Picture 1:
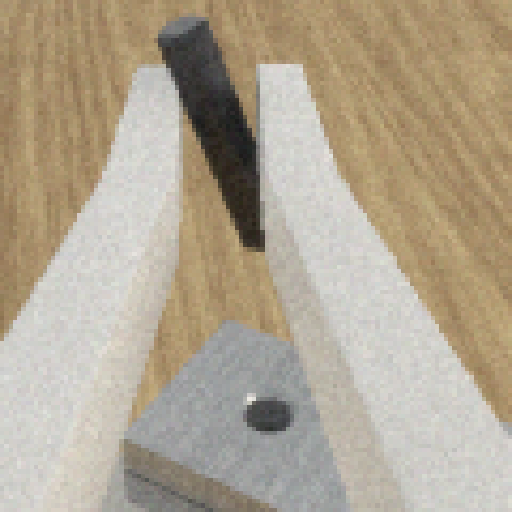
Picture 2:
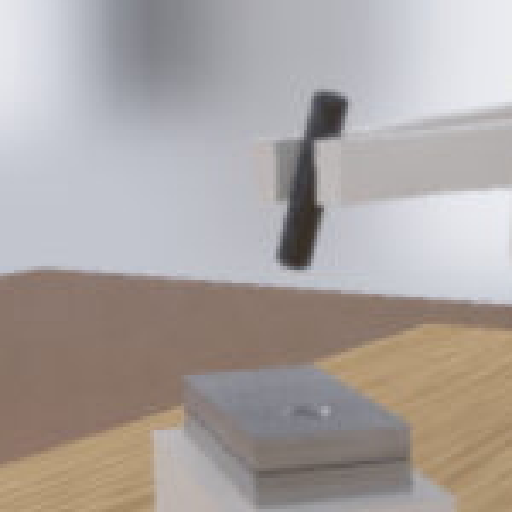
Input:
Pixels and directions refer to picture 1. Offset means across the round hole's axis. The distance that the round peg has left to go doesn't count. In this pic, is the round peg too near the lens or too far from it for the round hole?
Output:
Too far

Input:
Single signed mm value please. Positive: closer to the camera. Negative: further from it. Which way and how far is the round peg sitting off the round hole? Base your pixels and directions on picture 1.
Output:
-2.9

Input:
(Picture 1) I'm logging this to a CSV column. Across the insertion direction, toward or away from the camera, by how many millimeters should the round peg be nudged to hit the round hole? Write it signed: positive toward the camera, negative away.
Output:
2.9

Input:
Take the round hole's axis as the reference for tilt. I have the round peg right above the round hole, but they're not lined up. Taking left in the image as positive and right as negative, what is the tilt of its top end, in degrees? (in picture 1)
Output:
18°

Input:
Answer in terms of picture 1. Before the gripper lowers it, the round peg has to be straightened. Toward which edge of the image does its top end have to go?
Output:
Right

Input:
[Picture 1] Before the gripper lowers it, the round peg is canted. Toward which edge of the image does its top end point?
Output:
Left
